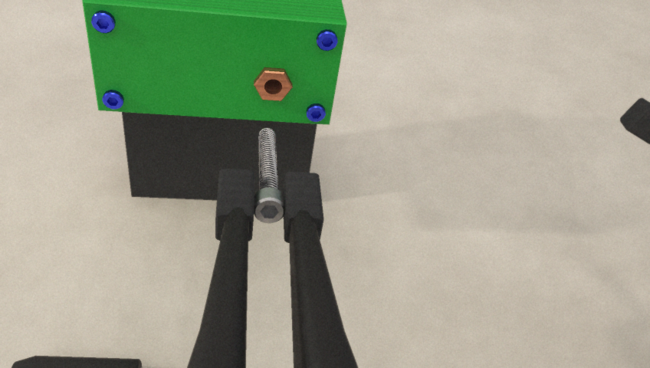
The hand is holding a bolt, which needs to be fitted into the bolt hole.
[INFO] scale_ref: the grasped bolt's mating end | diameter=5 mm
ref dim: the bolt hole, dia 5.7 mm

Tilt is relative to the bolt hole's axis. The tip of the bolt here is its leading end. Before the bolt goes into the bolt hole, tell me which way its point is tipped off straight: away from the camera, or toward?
Away
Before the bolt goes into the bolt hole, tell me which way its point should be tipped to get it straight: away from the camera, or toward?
Toward
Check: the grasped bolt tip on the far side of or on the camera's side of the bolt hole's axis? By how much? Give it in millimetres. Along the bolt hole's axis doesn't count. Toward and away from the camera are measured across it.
far side, 3 mm
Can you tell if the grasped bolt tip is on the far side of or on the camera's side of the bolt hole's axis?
far side
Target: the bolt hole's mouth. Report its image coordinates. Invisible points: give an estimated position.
[273, 86]
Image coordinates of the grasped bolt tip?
[267, 134]
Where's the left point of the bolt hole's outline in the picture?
[264, 87]
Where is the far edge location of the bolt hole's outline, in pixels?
[273, 94]
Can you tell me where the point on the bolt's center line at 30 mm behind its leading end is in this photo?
[268, 192]
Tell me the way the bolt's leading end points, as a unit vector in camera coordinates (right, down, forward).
[-0.08, -0.56, 0.83]
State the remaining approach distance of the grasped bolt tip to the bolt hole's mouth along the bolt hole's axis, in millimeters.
21 mm
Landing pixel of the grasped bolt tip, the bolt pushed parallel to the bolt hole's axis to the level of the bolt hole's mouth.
[266, 94]
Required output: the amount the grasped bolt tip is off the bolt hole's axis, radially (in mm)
4 mm
